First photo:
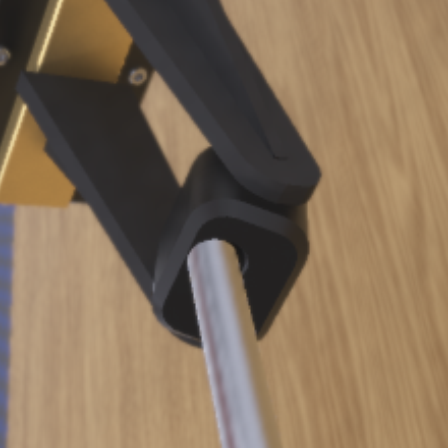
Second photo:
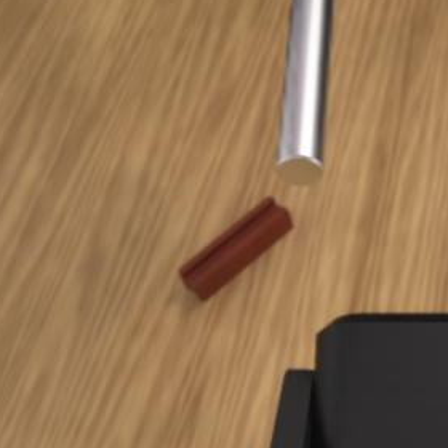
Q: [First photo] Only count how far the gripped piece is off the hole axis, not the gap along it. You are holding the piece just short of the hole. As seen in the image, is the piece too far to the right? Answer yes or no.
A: No
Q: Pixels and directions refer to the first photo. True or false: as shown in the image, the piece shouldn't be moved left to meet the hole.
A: True
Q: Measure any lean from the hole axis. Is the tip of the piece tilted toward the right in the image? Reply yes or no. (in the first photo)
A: no
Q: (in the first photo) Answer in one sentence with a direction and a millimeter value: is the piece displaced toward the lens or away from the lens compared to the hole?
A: It is displaced 17.2 mm toward the lens.
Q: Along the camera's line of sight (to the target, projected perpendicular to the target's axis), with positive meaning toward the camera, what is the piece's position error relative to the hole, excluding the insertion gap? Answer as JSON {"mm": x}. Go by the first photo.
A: {"mm": 17.2}
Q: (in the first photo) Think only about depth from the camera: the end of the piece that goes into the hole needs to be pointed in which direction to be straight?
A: Away from the camera
